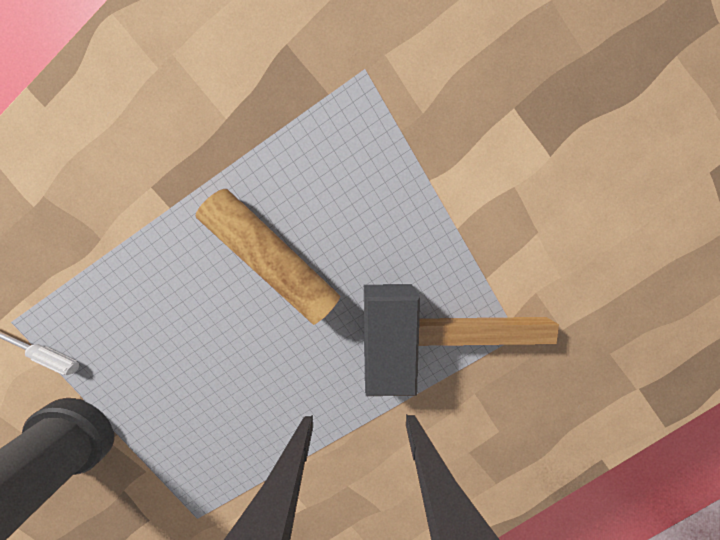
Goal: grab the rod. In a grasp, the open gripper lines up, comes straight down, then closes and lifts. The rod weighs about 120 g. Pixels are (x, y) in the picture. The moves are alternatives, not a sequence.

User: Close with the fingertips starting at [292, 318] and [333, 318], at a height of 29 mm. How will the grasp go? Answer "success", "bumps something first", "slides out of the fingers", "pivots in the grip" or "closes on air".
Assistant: slides out of the fingers

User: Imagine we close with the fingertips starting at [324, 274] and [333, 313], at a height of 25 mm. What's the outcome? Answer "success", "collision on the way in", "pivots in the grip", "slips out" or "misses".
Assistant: slips out
